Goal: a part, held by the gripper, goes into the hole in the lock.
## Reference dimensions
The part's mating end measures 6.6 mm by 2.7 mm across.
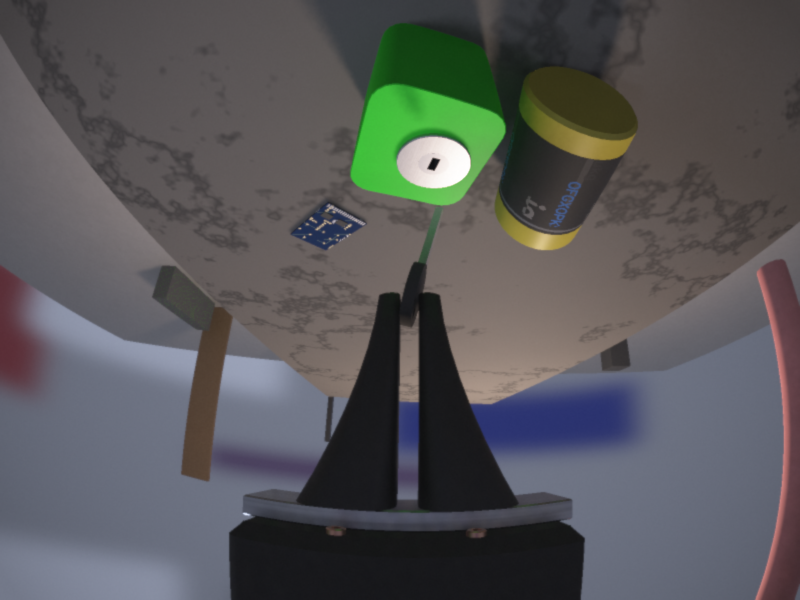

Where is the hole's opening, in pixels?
(433, 164)
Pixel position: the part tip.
(439, 209)
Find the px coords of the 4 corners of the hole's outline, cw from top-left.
(432, 157), (440, 159), (434, 171), (426, 169)
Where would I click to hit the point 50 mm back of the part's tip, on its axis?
(405, 319)
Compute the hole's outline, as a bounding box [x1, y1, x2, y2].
[426, 157, 440, 171]
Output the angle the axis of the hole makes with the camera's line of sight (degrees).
45°
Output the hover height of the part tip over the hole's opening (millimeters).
18.3 mm
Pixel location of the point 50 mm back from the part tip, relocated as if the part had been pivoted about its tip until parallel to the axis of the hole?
(440, 331)
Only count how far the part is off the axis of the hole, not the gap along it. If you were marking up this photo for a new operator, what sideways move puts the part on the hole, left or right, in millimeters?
Left, 2.2 mm
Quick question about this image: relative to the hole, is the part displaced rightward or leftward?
It's displaced rightward.
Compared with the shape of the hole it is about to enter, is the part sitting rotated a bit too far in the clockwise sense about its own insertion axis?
No
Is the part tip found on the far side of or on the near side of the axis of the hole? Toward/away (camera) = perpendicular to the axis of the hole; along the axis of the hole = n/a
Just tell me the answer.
far side
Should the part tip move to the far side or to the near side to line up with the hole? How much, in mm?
near side, 6.8 mm
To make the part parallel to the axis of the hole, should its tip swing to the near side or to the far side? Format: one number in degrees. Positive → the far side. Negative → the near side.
-8
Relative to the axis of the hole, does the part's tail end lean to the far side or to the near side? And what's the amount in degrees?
near side, 8°
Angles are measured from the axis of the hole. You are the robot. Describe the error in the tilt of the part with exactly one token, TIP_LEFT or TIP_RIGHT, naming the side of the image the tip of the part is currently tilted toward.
TIP_RIGHT
